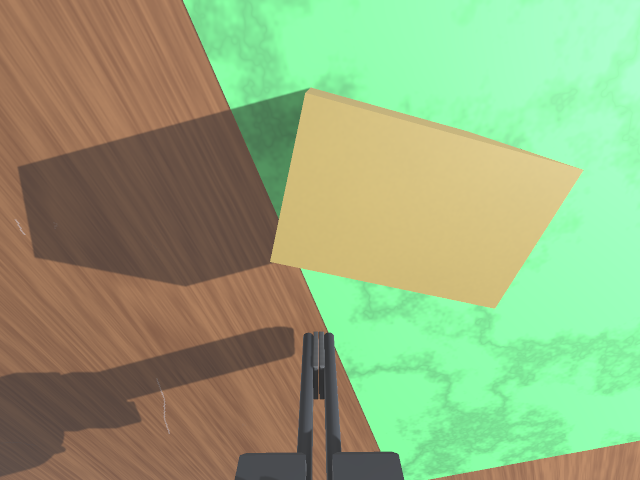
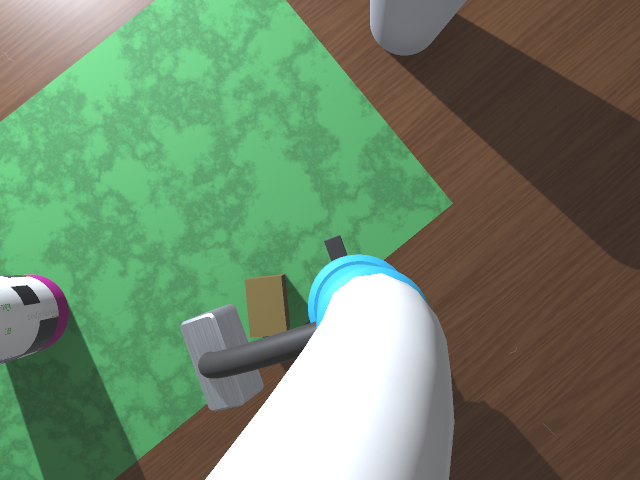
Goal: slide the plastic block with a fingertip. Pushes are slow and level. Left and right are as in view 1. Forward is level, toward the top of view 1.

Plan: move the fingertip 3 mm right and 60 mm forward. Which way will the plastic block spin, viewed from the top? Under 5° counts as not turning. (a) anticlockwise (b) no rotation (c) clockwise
c

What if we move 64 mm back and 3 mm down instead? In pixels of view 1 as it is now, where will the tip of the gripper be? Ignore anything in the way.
(318, 448)
